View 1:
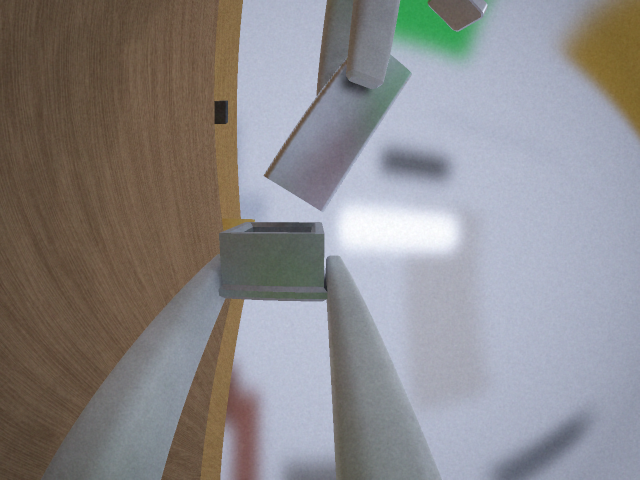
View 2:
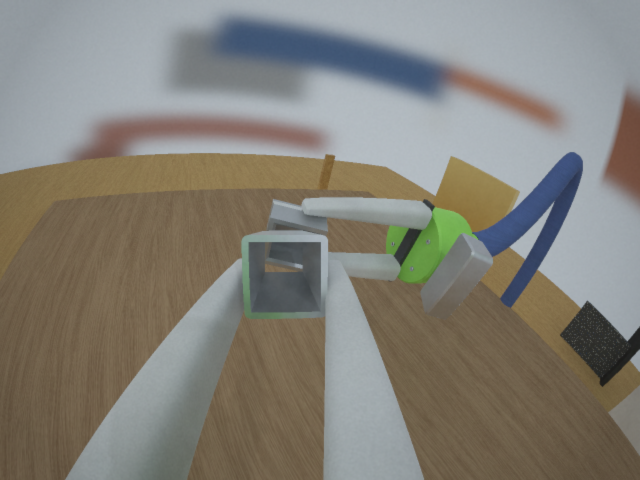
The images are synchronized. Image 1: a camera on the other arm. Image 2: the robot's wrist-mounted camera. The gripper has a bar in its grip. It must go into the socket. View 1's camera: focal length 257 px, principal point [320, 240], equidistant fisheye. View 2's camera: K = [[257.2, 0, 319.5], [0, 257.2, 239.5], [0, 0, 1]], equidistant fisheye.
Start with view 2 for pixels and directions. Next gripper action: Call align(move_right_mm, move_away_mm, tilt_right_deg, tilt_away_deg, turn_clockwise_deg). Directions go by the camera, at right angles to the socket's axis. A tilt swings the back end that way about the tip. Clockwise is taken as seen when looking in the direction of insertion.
align(5.5, 6.2, -2, 32, 14)
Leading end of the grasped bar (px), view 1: [290, 192]
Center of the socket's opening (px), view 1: [277, 226]
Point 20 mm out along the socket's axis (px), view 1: [277, 182]
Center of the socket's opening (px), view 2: [292, 247]
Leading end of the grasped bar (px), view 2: [283, 253]
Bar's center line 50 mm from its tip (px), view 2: [284, 264]
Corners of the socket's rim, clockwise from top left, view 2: [276, 225], [318, 235], [306, 267], [268, 259]
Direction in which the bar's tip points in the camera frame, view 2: [-0.15, -0.05, 0.99]
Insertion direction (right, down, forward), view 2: [-0.03, -0.56, 0.83]
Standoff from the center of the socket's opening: 16 mm
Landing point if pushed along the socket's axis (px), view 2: [285, 240]
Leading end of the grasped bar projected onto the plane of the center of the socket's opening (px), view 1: [290, 225]
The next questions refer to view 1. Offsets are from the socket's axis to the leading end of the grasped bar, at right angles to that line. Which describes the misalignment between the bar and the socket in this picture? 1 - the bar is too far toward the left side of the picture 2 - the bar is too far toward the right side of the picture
2
